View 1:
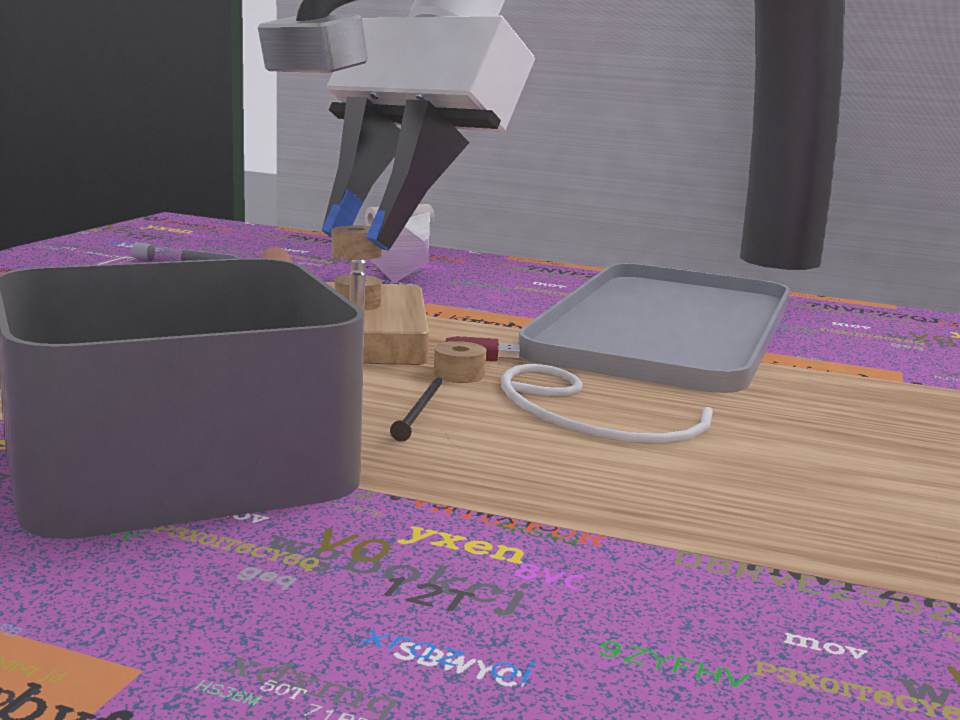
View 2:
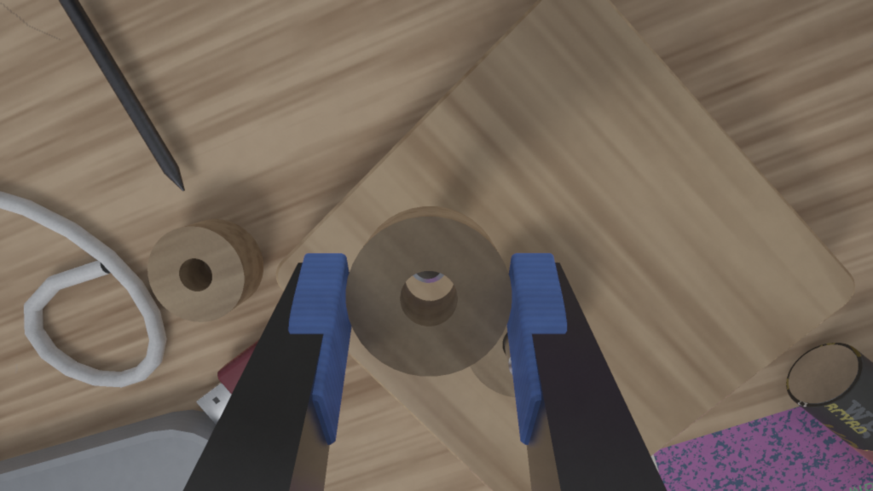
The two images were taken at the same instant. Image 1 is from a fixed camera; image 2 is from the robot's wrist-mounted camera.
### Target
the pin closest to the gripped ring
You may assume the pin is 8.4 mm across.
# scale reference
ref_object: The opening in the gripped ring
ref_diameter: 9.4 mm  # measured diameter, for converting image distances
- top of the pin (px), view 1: x=357, y=271
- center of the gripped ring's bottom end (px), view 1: x=357, y=255
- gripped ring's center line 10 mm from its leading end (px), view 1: x=357, y=237
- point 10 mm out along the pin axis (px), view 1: x=358, y=253
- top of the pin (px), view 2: x=427, y=264
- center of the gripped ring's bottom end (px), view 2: x=429, y=276
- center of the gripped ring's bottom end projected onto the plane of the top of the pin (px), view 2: x=432, y=266
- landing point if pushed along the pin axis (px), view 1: x=357, y=271
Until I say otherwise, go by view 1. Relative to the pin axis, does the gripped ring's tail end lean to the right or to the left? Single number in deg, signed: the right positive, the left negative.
-2.1
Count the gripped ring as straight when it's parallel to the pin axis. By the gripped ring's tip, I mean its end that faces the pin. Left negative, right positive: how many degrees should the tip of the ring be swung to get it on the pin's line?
-2.1°
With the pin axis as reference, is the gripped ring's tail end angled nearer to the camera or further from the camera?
further
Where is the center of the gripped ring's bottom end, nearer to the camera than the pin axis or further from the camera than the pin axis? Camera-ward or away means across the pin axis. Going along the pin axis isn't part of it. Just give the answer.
further
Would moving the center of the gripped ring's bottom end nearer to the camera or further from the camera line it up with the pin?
nearer
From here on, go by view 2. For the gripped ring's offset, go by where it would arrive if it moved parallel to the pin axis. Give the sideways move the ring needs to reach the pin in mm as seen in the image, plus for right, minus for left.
-1.0 mm
